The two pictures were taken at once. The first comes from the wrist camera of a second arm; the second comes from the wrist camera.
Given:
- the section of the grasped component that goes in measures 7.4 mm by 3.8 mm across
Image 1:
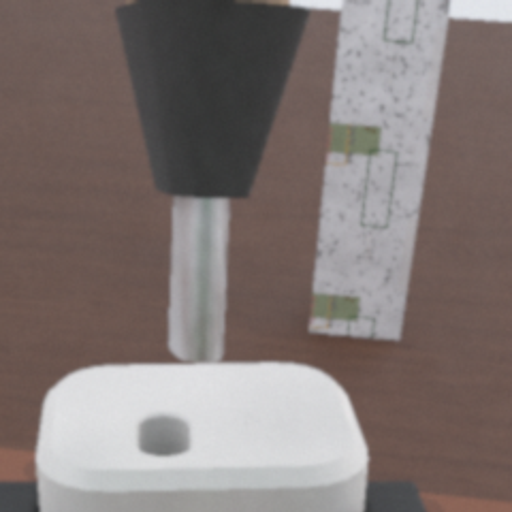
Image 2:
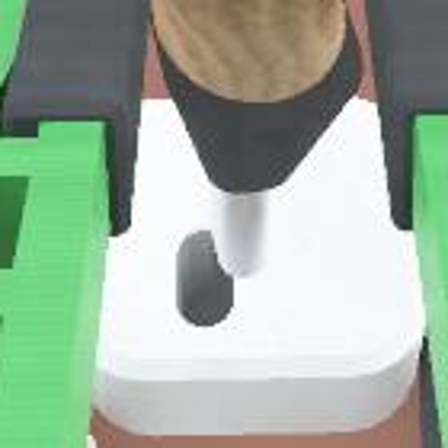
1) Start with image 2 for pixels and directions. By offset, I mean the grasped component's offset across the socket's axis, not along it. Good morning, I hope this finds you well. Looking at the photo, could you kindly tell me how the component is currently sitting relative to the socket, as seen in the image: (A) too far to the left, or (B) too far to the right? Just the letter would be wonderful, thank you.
B
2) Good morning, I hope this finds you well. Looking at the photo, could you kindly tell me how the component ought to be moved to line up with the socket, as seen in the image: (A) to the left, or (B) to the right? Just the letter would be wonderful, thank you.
A
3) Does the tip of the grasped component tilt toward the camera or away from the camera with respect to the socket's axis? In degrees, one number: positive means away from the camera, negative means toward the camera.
-11
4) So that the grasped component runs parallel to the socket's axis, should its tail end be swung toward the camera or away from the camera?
toward
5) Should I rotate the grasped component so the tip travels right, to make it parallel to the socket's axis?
yes
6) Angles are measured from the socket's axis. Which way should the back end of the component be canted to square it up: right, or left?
It should be canted left.
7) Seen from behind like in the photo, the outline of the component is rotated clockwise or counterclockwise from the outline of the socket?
counterclockwise
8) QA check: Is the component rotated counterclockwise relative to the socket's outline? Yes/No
Yes
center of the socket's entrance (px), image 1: (163, 433)
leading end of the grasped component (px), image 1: (195, 354)
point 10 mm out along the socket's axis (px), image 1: (162, 330)
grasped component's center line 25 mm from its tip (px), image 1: (206, 51)
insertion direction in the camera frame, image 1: [0.00, 0.86, 0.51]
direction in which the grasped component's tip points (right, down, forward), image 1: [-0.04, 0.94, 0.33]
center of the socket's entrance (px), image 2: (204, 276)
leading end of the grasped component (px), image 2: (237, 239)
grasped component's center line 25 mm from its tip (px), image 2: (247, 40)
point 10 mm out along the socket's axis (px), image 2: (200, 230)
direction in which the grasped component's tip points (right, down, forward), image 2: [-0.04, 0.70, 0.71]
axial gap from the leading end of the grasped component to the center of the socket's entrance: 7.7 mm
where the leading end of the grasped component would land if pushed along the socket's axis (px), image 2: (238, 275)
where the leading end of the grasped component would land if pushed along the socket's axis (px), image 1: (194, 432)
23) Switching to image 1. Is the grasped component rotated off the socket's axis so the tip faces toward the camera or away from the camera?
toward
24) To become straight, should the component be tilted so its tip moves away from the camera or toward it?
It should be tilted so its tip moves away from the camera.
